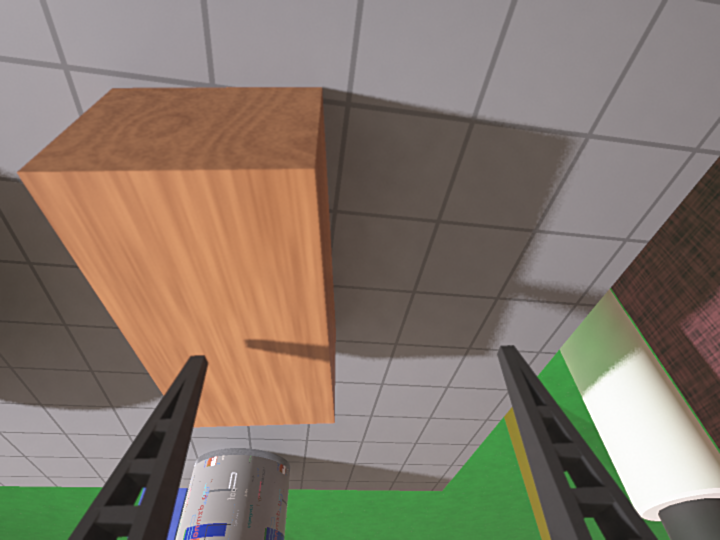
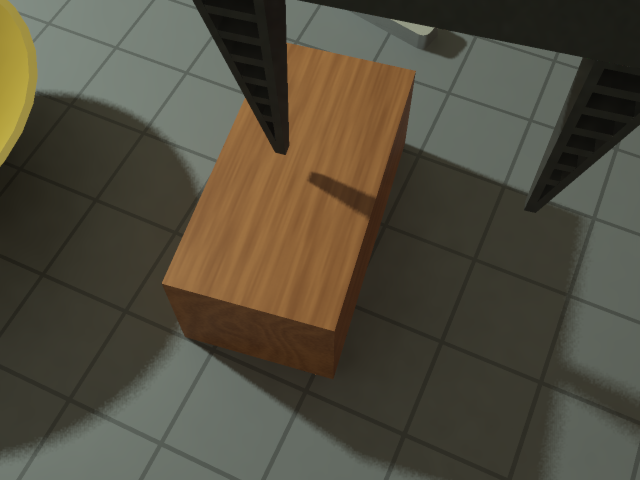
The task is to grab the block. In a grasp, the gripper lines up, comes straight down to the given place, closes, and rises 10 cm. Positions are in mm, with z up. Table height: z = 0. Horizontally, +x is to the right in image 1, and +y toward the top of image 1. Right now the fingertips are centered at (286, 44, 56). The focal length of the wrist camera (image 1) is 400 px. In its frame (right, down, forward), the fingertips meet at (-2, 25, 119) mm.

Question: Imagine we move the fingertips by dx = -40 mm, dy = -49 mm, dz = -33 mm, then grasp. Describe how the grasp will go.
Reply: It's held firmly, and lifts cleanly.

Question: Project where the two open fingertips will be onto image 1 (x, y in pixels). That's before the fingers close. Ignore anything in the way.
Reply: (161, 360) and (360, 354)

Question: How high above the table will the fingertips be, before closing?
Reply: 23 mm
